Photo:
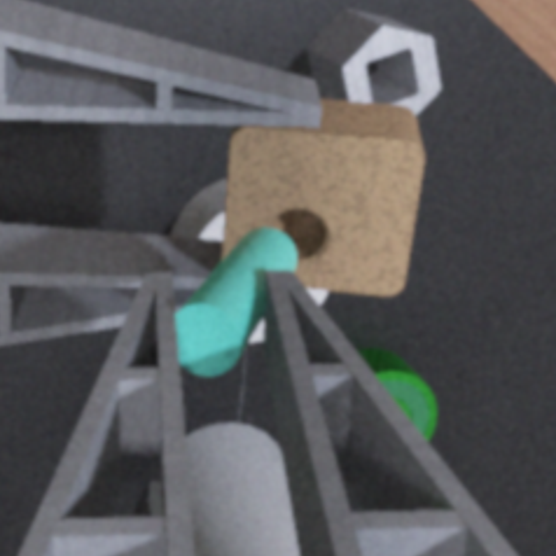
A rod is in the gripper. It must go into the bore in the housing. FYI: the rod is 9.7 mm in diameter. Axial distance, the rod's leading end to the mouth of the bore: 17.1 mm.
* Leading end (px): [266, 256]
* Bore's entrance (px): [296, 237]
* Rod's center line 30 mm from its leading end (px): [215, 324]
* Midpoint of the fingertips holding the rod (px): [218, 309]
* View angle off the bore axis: 28 degrees
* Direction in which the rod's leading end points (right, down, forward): [0.31, -0.25, 0.92]
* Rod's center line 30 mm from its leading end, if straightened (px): [259, 367]
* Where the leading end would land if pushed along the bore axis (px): [269, 207]

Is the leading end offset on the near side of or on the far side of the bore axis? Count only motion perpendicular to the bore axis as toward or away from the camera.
Near side

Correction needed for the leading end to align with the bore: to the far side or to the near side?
Far side

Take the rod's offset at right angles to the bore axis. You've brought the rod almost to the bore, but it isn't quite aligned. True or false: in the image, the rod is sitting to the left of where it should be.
True

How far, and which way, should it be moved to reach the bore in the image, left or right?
4.7 mm right

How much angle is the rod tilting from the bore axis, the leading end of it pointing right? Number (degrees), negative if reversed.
11

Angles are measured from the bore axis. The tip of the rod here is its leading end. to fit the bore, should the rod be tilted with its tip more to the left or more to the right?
left

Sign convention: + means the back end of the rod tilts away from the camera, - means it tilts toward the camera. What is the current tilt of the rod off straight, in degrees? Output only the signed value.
-11
